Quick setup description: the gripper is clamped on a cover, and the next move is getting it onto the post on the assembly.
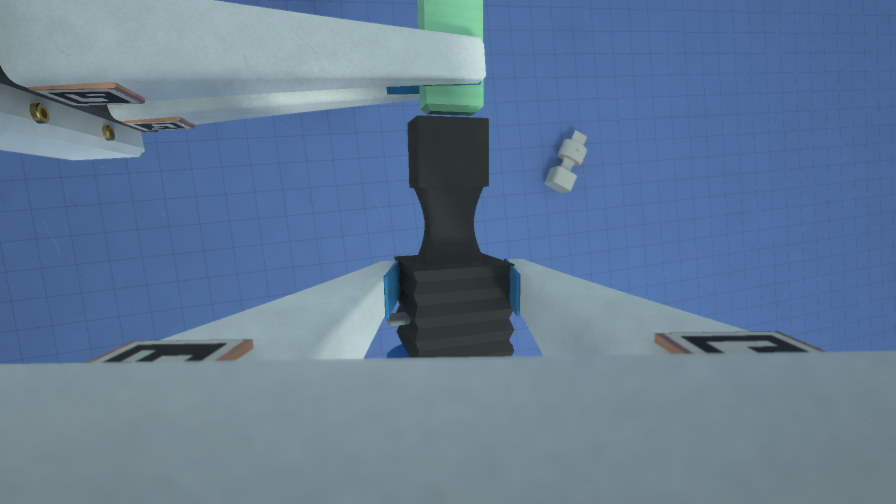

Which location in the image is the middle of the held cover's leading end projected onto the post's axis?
(451, 122)
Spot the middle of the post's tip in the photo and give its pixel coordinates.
(451, 113)
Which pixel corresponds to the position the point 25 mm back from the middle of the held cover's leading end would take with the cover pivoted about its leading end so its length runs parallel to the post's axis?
(448, 192)
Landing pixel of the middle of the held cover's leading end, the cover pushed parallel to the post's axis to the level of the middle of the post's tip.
(447, 111)
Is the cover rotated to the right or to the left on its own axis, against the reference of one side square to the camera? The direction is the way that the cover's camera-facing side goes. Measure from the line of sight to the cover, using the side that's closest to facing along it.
Right
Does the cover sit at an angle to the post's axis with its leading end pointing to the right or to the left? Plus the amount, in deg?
0°
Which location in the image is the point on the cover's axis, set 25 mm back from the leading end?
(448, 192)
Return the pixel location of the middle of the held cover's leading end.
(447, 120)
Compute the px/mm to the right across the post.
2.8
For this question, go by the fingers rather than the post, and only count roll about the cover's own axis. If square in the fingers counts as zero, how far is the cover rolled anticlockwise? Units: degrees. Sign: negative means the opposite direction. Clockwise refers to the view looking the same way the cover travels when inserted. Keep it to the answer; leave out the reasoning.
-18
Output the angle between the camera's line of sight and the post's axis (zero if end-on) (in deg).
80
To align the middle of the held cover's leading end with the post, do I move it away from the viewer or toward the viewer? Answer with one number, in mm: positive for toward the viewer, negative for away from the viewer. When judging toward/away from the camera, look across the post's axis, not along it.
-4.4
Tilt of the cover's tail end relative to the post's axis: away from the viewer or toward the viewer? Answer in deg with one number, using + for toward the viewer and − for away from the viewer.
0
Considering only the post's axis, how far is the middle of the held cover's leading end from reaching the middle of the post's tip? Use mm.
3.2 mm
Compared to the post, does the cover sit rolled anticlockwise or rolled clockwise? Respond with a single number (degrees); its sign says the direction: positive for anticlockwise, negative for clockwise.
-2
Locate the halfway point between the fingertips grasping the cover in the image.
(451, 276)
